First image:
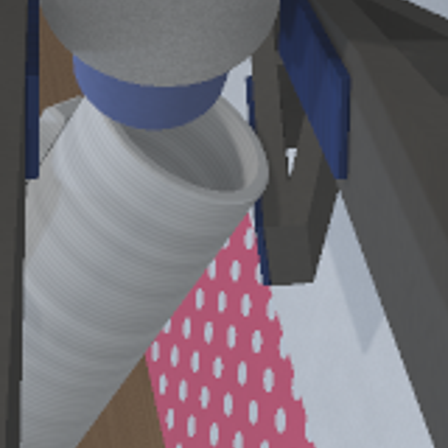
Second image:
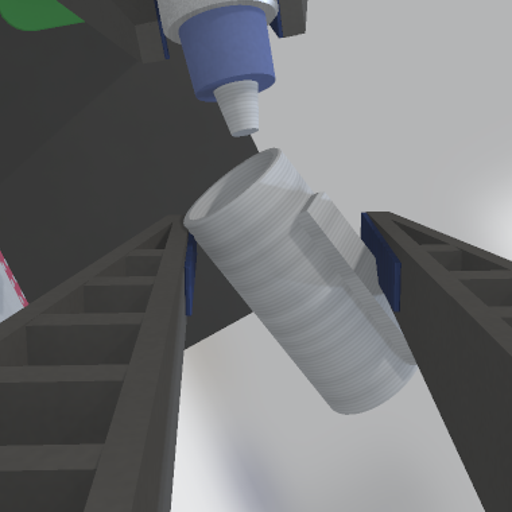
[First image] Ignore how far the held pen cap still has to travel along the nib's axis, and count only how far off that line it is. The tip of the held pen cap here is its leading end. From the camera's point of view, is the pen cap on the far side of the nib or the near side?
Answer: The far side
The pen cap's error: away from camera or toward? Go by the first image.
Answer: Away from the camera.
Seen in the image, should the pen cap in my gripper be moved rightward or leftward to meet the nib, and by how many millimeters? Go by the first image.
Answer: Leftward, 4 mm
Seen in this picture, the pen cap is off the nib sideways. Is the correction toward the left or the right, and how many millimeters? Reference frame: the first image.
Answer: Toward the left, 4 mm
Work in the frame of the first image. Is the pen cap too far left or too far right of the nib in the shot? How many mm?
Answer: Right, 4 mm
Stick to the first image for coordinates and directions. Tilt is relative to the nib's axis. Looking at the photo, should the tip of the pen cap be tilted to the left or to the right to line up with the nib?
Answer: To the left.
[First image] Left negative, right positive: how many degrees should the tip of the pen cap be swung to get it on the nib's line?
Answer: -24°
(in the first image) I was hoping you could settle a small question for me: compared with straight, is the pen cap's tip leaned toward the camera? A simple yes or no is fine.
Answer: No
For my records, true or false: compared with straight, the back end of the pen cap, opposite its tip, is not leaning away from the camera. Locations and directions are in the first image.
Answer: True
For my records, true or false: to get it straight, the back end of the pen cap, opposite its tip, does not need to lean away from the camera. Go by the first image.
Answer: False
